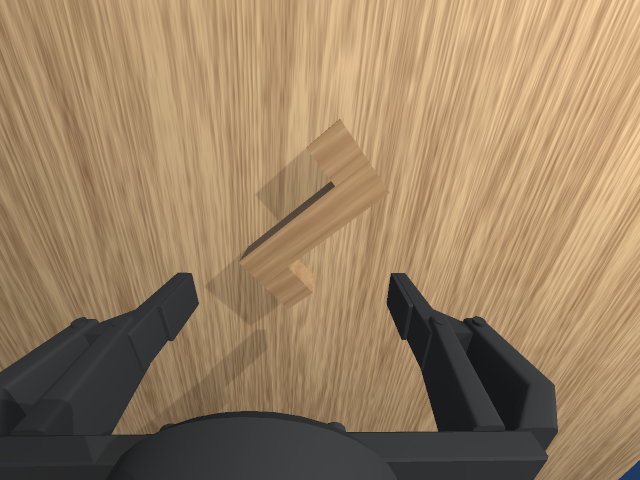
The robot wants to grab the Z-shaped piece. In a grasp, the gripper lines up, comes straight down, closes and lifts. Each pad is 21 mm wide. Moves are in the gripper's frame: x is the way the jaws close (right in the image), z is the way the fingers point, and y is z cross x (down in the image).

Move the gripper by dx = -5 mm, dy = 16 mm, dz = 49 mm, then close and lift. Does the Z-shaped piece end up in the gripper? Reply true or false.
true

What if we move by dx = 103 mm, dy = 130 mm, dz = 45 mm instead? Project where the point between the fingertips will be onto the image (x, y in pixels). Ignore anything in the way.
(410, 374)

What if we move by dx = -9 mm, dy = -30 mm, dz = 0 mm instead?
(272, 239)

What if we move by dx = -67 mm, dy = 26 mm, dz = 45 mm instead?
(212, 283)

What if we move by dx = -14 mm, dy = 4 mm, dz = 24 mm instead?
(274, 271)

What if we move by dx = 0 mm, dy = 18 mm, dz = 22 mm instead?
(296, 292)
